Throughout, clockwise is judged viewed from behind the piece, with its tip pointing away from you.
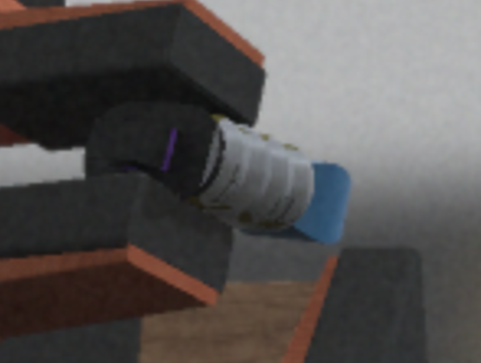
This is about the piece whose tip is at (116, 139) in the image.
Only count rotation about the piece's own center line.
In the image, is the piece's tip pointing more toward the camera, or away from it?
Toward
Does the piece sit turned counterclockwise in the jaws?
Yes
